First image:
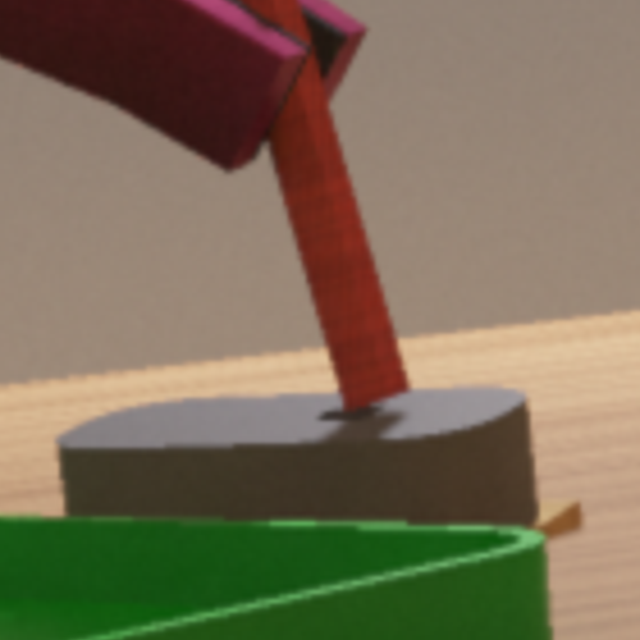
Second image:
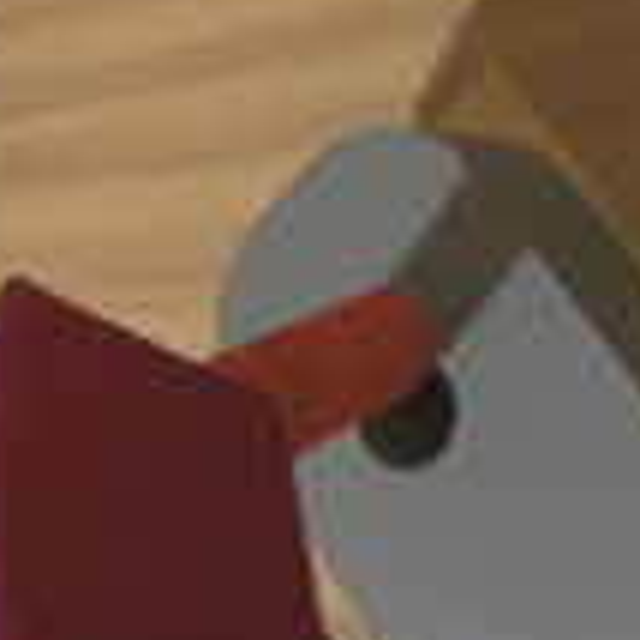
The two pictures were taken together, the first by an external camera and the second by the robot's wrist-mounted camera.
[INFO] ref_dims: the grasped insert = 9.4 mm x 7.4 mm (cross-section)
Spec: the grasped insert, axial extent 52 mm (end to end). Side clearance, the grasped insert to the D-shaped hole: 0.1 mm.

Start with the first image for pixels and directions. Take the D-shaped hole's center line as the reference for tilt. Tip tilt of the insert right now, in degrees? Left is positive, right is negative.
-10°
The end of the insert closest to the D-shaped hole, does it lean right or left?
It leans right.
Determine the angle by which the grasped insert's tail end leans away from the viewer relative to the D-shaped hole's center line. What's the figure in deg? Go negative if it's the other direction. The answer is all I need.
8
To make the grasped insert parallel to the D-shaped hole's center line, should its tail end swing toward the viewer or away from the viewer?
Toward
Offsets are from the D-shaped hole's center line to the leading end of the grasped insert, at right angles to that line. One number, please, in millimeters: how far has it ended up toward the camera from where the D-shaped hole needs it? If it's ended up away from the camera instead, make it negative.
+4.3 mm
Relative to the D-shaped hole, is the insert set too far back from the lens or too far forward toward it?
Too far forward toward the lens, 4.3 mm.
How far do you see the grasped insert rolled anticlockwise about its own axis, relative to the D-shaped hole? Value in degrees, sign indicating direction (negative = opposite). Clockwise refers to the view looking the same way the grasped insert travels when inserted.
3
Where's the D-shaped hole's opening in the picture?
[354, 413]
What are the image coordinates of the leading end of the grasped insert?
[381, 399]
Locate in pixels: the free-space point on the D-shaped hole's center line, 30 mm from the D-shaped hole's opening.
[327, 173]
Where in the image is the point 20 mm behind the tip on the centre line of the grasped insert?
[335, 243]
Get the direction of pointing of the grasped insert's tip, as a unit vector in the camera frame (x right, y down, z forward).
[0.29, 0.95, 0.13]
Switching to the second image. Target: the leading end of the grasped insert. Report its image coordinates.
[375, 342]
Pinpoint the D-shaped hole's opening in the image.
[404, 409]
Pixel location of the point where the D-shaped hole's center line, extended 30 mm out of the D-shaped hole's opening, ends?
[119, 450]
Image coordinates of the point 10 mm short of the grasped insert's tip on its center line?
[304, 378]
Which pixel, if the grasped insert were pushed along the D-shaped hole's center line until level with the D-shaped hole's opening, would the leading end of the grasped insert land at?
[391, 341]
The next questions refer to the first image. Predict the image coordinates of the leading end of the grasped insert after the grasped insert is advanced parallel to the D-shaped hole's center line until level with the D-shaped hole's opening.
[382, 416]
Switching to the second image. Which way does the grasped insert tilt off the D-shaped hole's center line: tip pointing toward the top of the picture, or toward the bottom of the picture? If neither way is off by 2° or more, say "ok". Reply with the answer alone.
Up
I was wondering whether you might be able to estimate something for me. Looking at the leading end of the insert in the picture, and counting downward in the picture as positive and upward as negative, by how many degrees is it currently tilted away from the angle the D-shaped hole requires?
-12°
